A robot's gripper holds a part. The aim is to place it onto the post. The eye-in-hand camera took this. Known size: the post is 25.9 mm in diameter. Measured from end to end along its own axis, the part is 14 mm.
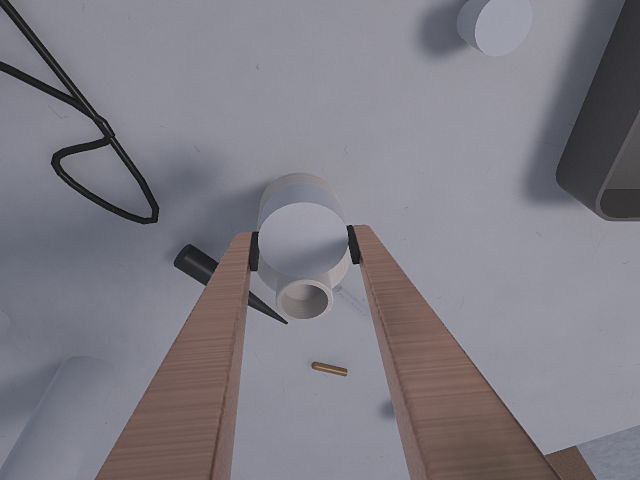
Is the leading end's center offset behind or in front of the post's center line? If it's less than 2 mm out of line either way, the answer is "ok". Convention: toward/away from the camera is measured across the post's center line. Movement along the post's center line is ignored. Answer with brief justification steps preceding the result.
Leading end at (302, 221), post at (304, 302)
Gap along the axis ≈ 2.5 mm
Pushed straight on, it lands at (302, 218)
Its miss has a component of 83.6 px toward the viewer
Scale that way ≈ 1.9 px/mm
Offset = 83.6 / 1.9 = 44.0 mm
Answer: In front
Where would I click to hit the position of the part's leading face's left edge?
(261, 223)
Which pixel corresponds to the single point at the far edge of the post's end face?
(305, 321)
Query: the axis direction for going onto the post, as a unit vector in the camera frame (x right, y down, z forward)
[-0.07, -0.57, 0.82]
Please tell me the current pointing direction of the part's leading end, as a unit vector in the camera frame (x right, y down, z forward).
[-0.06, -0.55, 0.83]
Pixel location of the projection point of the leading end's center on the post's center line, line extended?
(304, 306)
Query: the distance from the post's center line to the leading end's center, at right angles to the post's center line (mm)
44.1 mm
